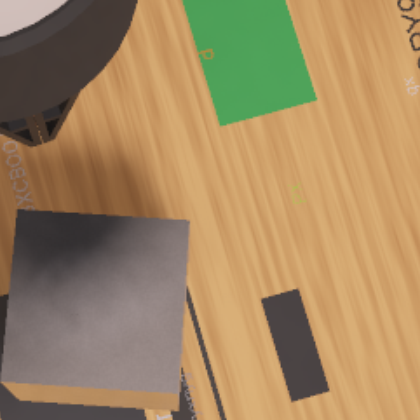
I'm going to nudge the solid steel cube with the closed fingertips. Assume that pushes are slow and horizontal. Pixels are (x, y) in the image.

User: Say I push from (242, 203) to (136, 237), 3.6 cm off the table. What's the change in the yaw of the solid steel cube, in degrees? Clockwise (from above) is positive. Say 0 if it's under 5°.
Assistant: -15
